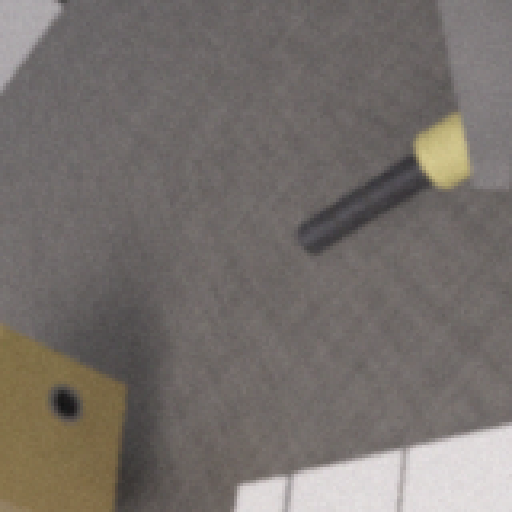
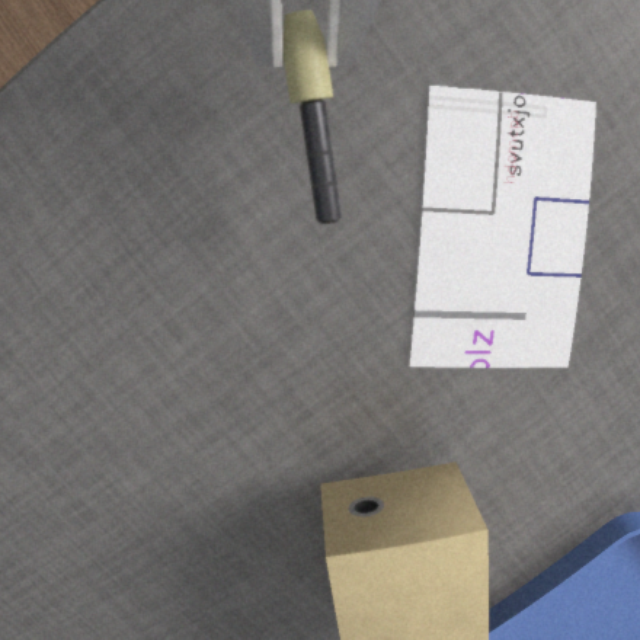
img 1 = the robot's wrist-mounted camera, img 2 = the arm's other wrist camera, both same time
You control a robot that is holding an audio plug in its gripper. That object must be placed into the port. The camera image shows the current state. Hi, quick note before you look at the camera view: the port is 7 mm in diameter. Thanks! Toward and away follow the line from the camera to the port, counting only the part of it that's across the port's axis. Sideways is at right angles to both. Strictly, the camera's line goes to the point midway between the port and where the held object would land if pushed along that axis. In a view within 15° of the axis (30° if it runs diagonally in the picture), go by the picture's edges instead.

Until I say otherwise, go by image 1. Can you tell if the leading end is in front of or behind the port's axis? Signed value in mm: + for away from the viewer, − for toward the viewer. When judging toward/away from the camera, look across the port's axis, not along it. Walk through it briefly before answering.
Image 1: leading end at (306, 241), port at (66, 403)
Image 2: leading end at (329, 222), port at (366, 506)
Let g be the gap along the axis, d the offset away from image 1's camera, and s the offset downward in image 1
s ≈ 0.2 mm
In image 1 it looks 52.0 mm out along the axis: 0.65 g + 0.76 d = 52.0
In image 2 it looks 0.6 mm across the axis (right is positive): -0.8 d + 0.6 s = 0.6
Solving: g = 80.7 mm, d = -0.6 mm
Answer: -0.6
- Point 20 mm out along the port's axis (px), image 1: (113, 369)
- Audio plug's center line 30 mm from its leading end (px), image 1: (434, 161)
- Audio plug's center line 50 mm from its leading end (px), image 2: (299, 18)
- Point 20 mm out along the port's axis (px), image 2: (358, 446)
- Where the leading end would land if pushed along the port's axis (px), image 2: (368, 506)
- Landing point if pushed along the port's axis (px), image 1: (65, 405)
